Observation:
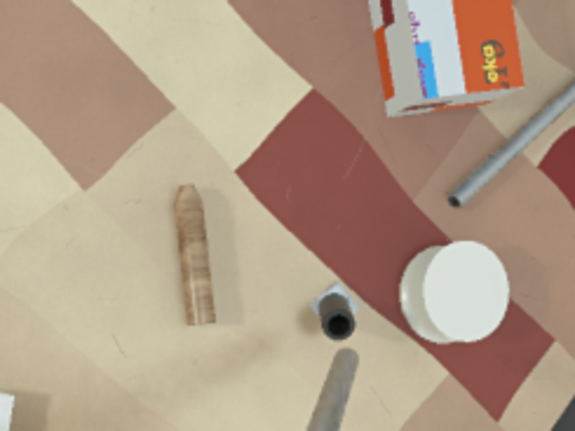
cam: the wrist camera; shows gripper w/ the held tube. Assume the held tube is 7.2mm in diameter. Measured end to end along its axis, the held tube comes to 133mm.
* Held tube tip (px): [346, 359]
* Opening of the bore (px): [338, 325]
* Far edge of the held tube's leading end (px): [349, 371]
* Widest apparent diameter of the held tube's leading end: 25 px
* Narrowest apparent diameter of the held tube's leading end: 24 px
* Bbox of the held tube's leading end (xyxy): [334, 347, 359, 371]
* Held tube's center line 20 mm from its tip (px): [338, 383]
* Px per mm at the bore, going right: 3.1
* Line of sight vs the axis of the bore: 17 deg
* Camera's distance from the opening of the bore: 27.7 cm

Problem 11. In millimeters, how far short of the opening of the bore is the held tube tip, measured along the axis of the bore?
Hard to tell at this size: probably 14 to 43 mm. A closer look would help.
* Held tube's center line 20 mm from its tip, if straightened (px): [353, 384]
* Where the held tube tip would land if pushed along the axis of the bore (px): [336, 323]
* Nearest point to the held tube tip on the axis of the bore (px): [349, 361]

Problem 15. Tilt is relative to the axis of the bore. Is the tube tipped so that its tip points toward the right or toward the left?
Its tip points toward the right.

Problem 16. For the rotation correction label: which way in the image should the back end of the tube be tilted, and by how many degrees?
Right, 11°

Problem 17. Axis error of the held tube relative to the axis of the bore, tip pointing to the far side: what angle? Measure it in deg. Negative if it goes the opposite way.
4

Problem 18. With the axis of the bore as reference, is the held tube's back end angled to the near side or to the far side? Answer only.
Near side

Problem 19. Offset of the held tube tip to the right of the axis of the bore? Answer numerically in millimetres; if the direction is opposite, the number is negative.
-0.5

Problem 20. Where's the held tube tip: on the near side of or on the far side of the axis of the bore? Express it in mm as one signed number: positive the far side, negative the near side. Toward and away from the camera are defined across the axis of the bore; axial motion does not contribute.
-0.9
